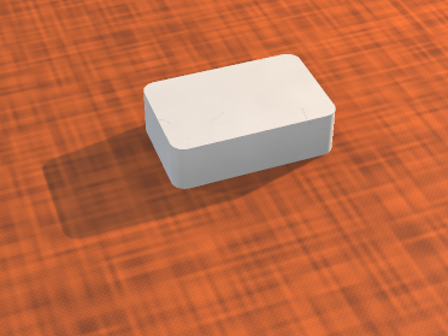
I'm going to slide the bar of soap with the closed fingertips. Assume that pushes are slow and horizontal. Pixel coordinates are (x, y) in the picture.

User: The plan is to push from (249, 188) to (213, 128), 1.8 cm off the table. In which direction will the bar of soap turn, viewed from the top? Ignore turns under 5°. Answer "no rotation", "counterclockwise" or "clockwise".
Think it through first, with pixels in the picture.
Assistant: In the picture, it goes mostly up.
The center of mass is at (238, 118). Projected to the push's height, it's at (238, 107).
The push's line passes left of the center of mass.
Pushing up, left of the center of mass, turns it clockwise.
Answer: clockwise
